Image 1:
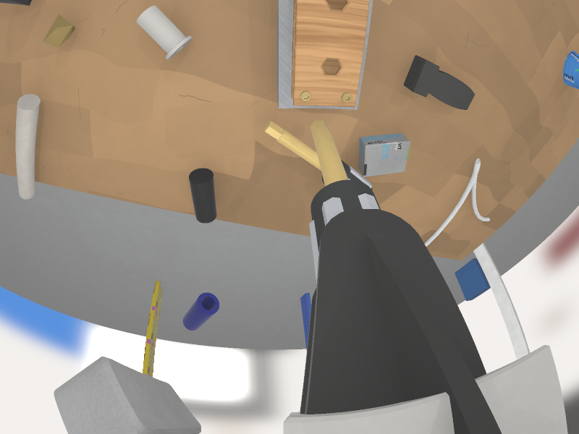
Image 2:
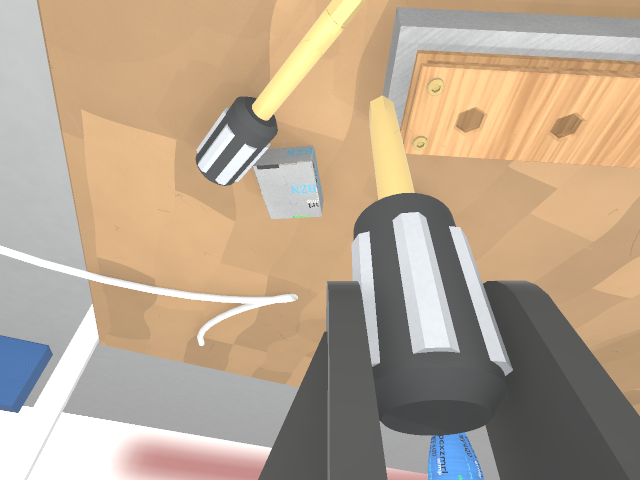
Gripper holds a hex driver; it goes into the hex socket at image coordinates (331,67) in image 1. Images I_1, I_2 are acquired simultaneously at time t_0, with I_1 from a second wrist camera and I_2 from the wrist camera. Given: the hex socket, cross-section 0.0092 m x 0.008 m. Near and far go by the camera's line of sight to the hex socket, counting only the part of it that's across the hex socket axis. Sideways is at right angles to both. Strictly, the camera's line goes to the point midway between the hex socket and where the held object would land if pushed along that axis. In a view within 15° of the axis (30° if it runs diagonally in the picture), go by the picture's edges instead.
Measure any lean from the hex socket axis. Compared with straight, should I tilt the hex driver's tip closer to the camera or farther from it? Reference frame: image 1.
Closer to the camera.
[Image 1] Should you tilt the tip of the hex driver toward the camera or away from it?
toward
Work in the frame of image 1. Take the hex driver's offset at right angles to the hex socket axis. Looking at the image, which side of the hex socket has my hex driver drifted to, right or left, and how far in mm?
Left, 20.9 mm
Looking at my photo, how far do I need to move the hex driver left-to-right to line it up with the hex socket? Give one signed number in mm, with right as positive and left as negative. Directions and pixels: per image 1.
+20.9 mm
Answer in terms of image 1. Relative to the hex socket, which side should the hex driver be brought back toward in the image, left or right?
Right
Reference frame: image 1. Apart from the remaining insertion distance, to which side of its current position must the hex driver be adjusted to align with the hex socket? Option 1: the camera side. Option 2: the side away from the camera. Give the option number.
1
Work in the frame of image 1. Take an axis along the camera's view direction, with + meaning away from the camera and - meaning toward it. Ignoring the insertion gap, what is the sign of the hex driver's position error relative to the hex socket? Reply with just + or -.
+
